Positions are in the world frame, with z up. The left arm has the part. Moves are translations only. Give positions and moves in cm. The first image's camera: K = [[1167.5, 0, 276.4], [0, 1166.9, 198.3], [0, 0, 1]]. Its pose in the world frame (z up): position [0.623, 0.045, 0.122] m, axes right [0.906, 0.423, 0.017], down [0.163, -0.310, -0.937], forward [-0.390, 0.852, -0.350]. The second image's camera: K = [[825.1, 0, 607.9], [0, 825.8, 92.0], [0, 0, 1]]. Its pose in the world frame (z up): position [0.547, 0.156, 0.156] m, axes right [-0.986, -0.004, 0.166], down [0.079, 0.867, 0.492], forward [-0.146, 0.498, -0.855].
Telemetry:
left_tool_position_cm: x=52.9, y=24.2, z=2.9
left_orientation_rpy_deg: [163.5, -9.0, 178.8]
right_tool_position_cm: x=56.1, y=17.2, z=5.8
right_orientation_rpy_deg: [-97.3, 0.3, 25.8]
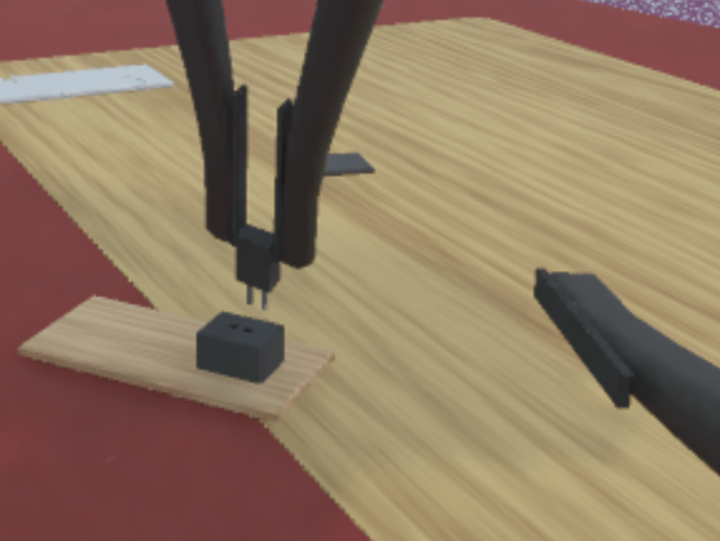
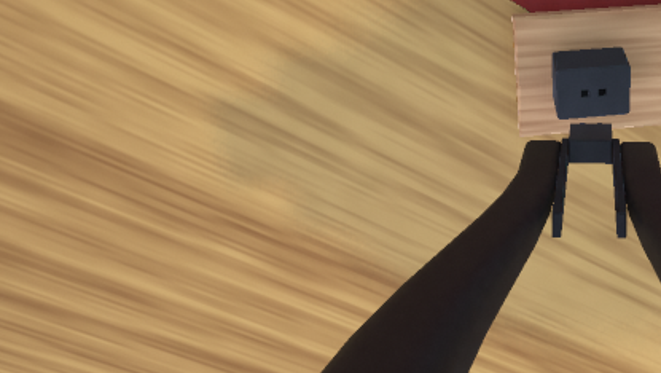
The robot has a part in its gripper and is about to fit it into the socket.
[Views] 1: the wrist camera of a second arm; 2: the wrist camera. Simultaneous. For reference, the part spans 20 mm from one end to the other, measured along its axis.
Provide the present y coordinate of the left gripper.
24.2 cm

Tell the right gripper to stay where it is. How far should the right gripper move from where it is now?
x=0.0, y=0.0, z=0.0

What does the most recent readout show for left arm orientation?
[163.5, -9.0, 178.8]
